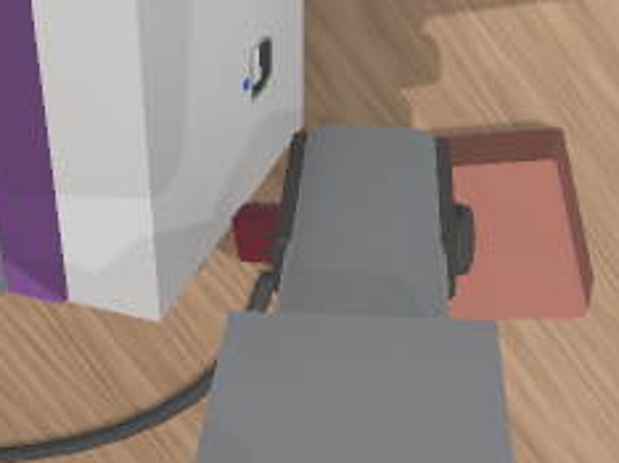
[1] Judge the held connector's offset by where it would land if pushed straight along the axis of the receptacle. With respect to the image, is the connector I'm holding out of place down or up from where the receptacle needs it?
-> down

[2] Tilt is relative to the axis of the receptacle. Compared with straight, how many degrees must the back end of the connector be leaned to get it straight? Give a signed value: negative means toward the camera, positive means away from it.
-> +6.0°

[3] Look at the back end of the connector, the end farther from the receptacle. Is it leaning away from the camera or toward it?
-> Toward it

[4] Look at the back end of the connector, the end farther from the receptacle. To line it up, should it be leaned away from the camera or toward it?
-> Away

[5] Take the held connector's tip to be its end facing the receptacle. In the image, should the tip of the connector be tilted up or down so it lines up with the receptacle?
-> up

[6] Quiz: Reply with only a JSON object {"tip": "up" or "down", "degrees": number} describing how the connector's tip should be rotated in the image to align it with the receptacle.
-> {"tip": "up", "degrees": 8.4}

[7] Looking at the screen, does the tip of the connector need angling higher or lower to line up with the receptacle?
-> Higher

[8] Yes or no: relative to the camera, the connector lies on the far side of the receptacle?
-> No
